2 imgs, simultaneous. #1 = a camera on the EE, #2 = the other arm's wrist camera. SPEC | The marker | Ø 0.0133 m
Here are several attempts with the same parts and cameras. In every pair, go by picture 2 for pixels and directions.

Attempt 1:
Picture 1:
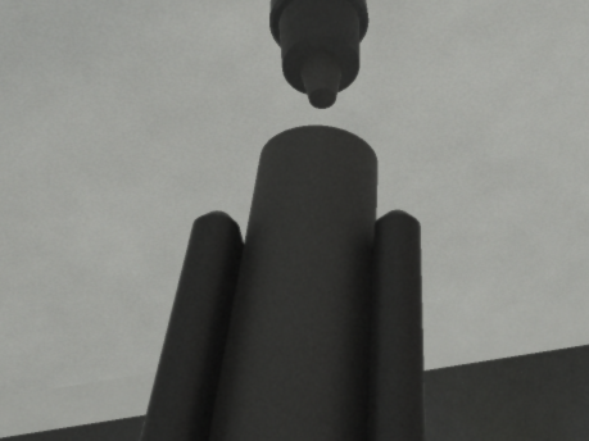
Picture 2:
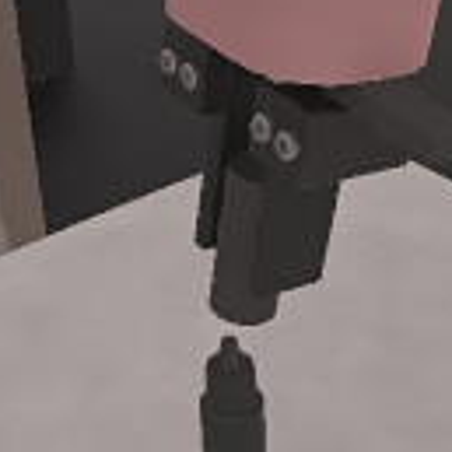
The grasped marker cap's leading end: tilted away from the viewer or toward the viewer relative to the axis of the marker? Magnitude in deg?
2.0° away

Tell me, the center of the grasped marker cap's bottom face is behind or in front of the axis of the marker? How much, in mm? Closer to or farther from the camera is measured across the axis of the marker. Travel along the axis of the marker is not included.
1 mm behind

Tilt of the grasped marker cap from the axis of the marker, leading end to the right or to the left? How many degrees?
9.1° left
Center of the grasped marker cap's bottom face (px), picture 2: (242, 306)
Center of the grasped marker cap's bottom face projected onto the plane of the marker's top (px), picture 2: (243, 336)

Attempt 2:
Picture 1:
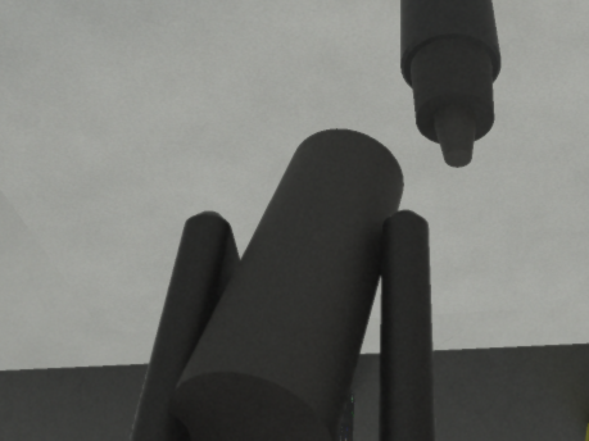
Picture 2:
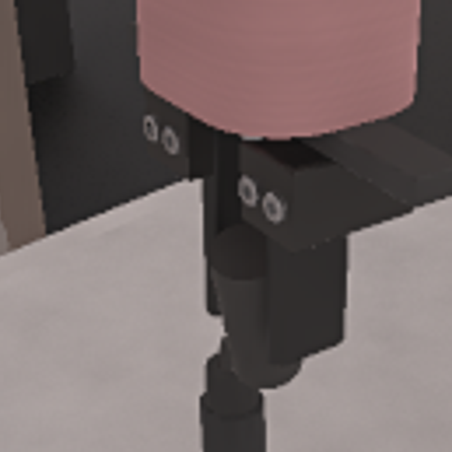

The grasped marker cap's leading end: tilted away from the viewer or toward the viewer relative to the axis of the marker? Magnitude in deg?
16.2° away

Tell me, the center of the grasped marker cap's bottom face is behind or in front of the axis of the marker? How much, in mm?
13 mm in front

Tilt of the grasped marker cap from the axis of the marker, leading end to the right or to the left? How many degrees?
5.9° right
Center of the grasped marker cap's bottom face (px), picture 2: (267, 361)
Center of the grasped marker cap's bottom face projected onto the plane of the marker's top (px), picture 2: (268, 370)

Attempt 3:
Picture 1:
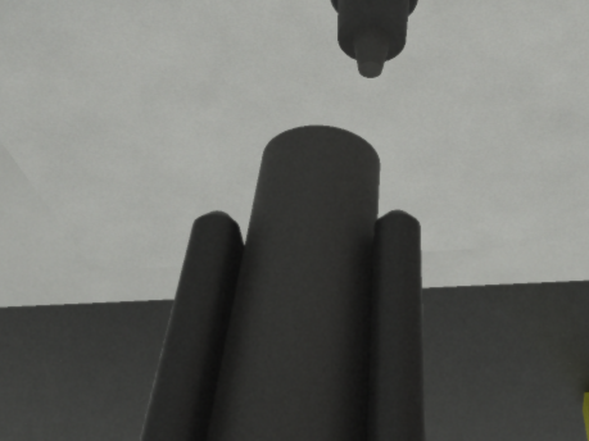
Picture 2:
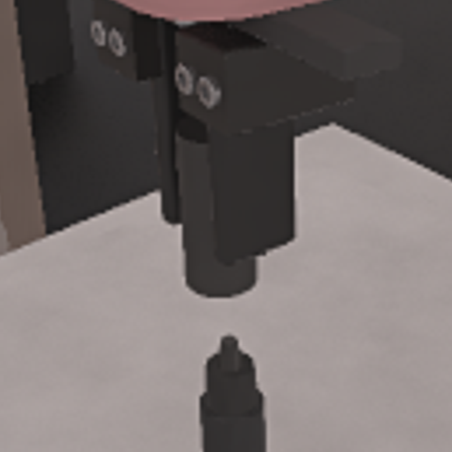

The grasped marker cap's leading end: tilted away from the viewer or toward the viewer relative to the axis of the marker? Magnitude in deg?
0.5° away

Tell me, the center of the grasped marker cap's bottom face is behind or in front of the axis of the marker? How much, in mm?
7 mm in front

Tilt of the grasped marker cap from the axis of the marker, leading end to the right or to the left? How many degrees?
0.3° left
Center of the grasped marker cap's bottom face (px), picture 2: (221, 279)
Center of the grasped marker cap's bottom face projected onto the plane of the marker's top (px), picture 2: (225, 357)

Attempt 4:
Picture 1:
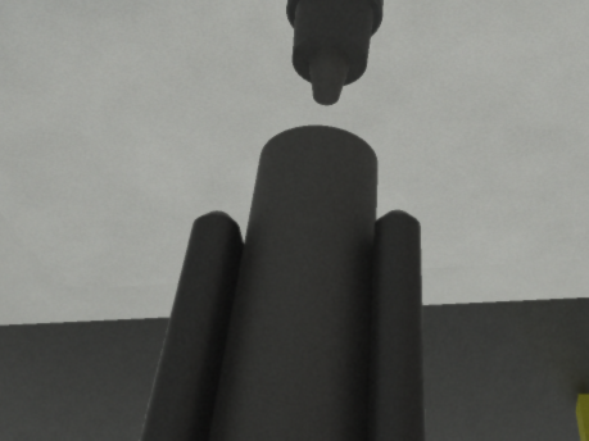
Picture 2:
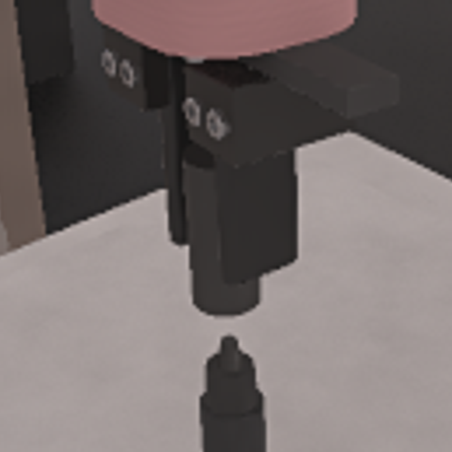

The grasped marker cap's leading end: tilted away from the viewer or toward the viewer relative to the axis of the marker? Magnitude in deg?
0.0°

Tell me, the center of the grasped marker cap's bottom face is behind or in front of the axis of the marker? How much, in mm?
0 mm

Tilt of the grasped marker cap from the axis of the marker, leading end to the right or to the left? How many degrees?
0.0°
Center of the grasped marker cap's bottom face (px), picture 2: (226, 298)
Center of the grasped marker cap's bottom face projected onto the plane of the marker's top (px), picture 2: (228, 339)

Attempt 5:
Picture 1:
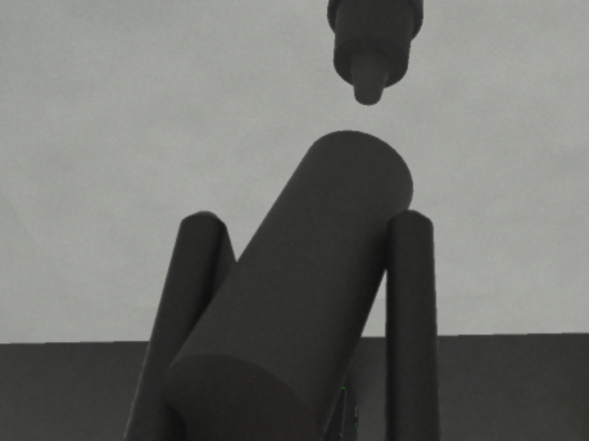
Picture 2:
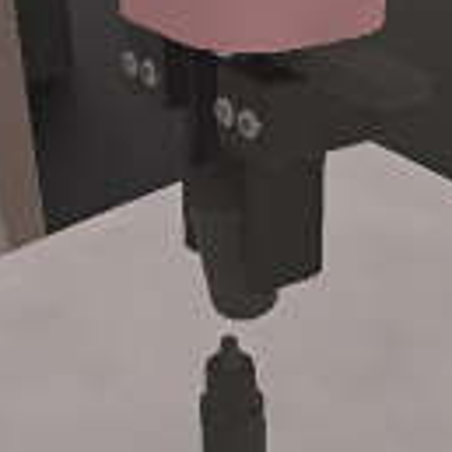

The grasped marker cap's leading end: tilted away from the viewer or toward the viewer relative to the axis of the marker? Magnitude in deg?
18.6° away

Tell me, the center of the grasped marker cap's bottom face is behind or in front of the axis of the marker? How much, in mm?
2 mm behind

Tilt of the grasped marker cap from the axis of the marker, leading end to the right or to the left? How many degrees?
5.8° right
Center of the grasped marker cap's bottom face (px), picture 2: (244, 294)
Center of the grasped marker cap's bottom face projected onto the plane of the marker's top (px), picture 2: (246, 334)
